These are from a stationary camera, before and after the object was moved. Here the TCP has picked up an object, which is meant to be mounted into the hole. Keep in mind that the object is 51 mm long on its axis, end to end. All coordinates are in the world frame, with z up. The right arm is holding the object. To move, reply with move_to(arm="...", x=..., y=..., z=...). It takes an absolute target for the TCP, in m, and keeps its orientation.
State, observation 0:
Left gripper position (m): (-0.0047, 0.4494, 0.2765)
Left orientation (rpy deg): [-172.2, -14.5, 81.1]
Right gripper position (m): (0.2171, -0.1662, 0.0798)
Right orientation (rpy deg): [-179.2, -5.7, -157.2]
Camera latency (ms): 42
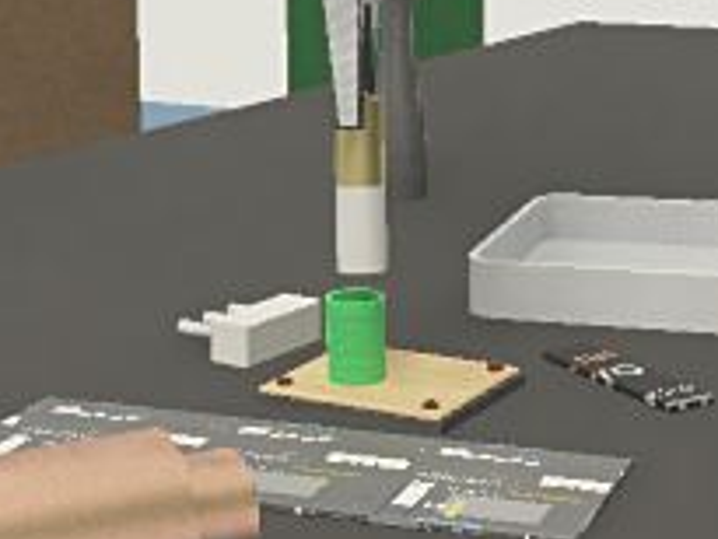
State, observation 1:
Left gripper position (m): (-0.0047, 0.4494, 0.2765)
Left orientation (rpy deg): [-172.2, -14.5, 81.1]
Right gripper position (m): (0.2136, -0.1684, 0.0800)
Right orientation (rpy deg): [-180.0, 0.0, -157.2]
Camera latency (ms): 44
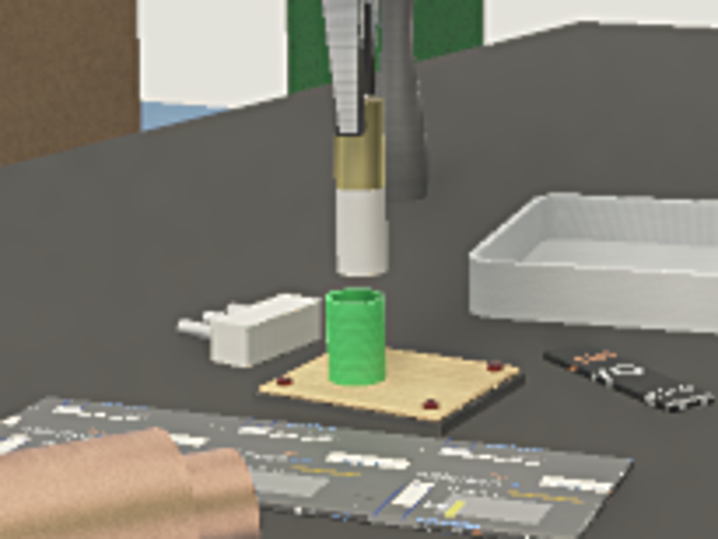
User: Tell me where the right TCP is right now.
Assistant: (0.2136, -0.1684, 0.0800)
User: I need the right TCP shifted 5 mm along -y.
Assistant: move_to(arm="right", x=0.2136, y=-0.1734, z=0.0800)
